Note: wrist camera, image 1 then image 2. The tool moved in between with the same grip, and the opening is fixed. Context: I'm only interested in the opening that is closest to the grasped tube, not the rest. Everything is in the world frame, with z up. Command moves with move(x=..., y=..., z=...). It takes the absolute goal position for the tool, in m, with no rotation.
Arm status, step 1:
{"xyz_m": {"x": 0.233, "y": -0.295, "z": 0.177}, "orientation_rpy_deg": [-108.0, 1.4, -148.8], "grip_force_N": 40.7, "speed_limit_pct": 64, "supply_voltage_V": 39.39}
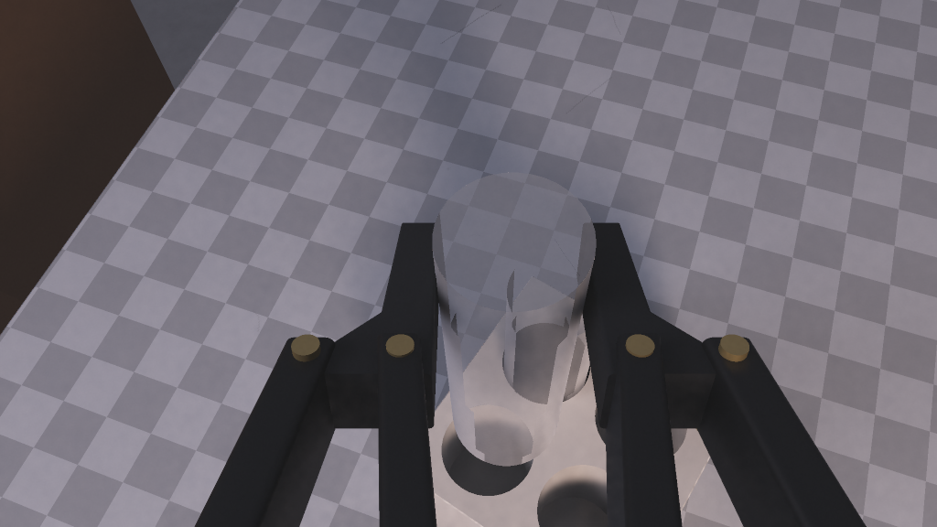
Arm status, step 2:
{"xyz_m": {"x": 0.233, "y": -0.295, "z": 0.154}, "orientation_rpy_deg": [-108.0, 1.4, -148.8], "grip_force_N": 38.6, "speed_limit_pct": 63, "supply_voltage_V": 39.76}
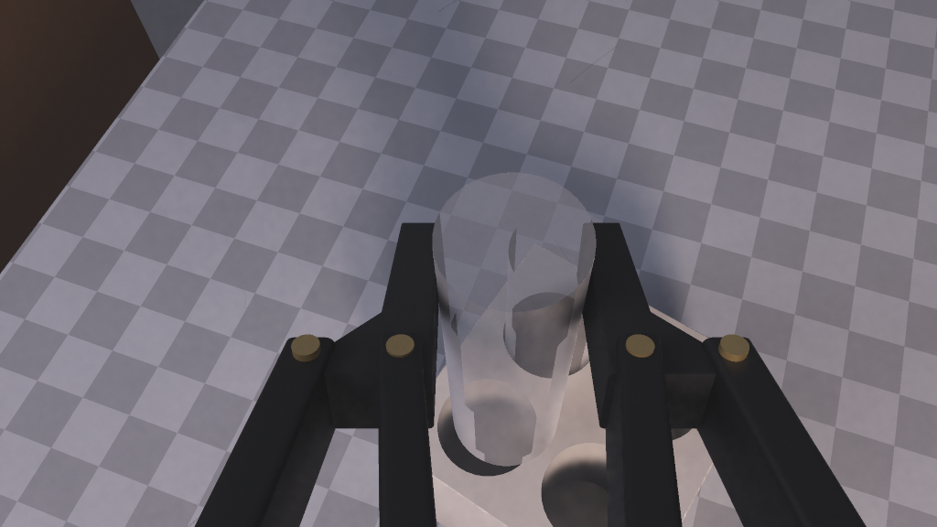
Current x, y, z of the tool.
{"x": 0.233, "y": -0.295, "z": 0.154}

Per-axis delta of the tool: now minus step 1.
{"x": 0.000, "y": 0.000, "z": -0.023}
